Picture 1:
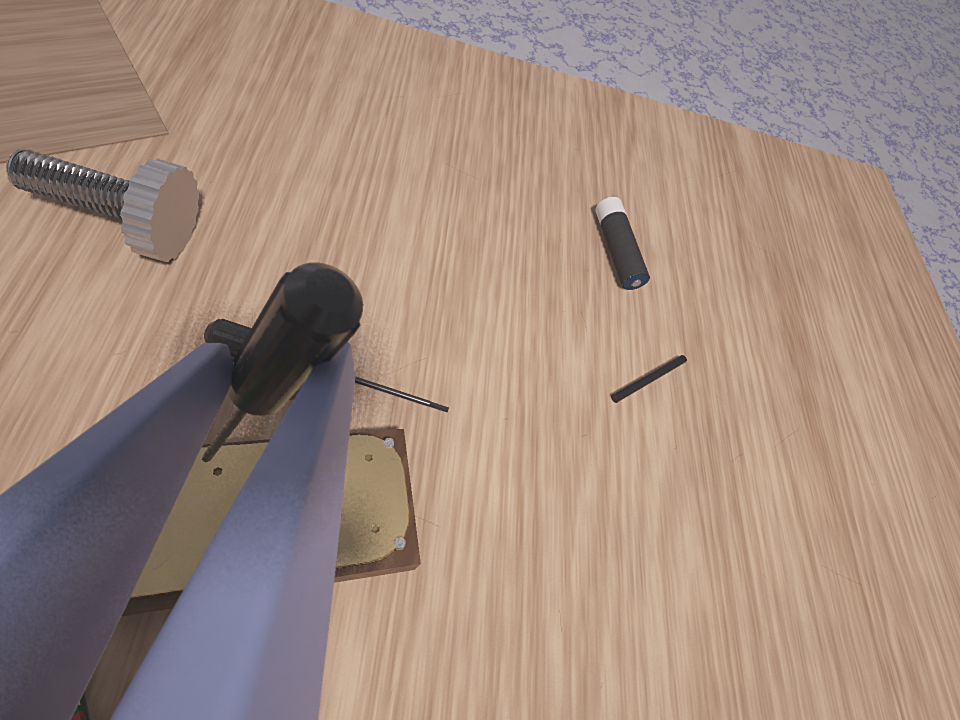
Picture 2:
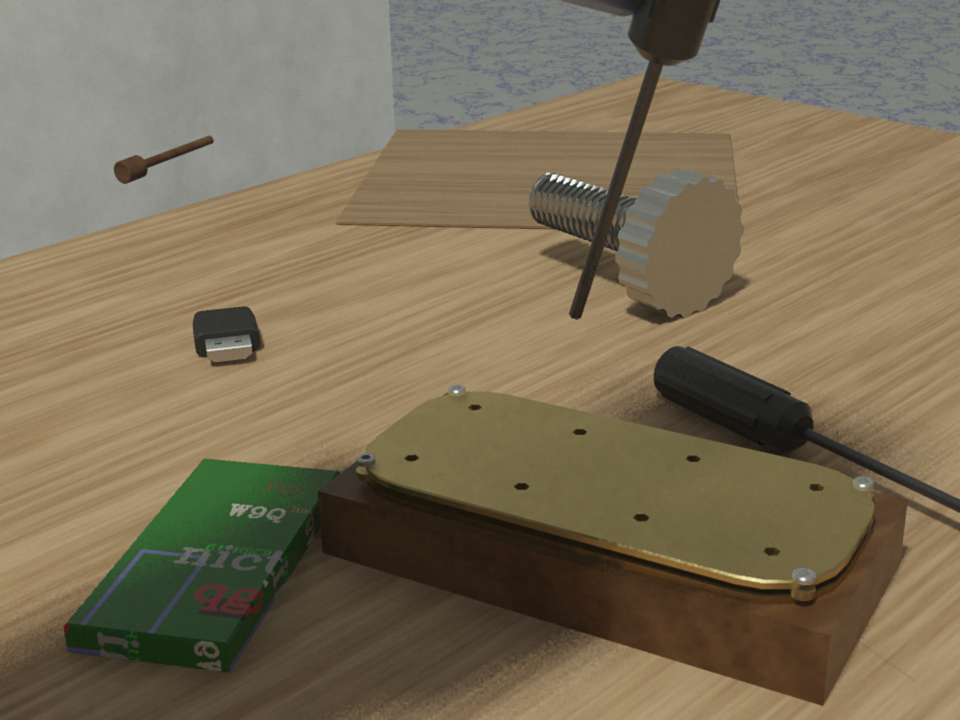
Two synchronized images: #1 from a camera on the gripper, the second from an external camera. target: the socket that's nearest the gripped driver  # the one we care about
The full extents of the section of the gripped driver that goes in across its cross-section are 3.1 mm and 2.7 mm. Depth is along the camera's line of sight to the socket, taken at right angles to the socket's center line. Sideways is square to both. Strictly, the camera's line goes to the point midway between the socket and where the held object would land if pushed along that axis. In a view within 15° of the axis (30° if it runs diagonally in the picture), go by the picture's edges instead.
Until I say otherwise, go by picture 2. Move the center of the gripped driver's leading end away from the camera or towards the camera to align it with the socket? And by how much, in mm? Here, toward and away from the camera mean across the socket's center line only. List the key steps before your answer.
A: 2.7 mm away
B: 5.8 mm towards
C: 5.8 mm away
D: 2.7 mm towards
Picture 2: leading end at (574, 316), socket at (579, 432)
Picture 1: leading end at (206, 458), socket at (217, 471)
Let g be the gap along the axis, d the offset away from picture 2's camera, and s the offset to the right in picture 2
s ≈ -1.4 mm
In picture 2 it looks 27.2 mm out along the axis: 0.89 g + 0.46 d = 27.2
In picture 1 it looks 5.9 mm out along the axis: 0.34 g + 0.94 d + 0.02 s = 5.9
Solving: g = 33.6 mm, d = -5.8 mm
Answer: C
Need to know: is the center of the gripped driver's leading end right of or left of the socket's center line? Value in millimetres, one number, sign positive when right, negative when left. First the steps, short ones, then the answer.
Leading end at (574, 316), socket at (579, 432)
Gap along the axis ≈ 33.7 mm
Pushed straight in, it lands at (573, 442)
Its miss has a component of 5.7 px left
Scale that way ≈ 4.06 px/mm
Offset = 5.7 / 4.06 = 1.4 mm
Answer: -1.4
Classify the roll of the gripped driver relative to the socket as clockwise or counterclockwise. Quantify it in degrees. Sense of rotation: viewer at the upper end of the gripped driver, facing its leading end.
Unclear from this view: probably between 17° clockwise and 16° counterclockwise. I'd look again from closer, or from another side.
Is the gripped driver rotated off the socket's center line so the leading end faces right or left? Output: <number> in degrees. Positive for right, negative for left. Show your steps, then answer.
Leading end at (574, 316)
50 mm back along its center line: (633, 133)
If it were straight, that would be at (576, 107)
The difference has a component of 57.1 px right
At about 4.61 px/mm, that's 57.1 / 4.61 = 12.4 mm
Its upper end leans asin(12.4 / 50) = 14° that way, so its leading end points left
Answer: -14
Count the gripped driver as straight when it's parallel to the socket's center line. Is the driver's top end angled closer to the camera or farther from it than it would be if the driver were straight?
It's angled closer to the camera.
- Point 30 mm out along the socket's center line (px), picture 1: (204, 446)
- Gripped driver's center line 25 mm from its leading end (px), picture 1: (221, 438)
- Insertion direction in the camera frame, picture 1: [-0.25, 0.47, 0.85]
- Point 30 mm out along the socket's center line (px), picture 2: (580, 321)
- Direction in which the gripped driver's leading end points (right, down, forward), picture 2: [-0.21, 0.77, 0.61]
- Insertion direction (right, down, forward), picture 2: [0.02, 0.91, 0.42]
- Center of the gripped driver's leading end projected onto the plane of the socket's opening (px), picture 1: (220, 485)
